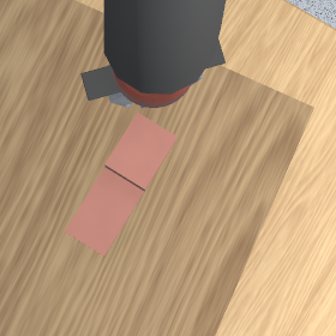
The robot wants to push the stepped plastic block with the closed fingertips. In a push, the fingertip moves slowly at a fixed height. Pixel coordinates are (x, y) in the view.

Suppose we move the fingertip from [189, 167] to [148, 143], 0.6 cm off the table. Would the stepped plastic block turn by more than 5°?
Yes.
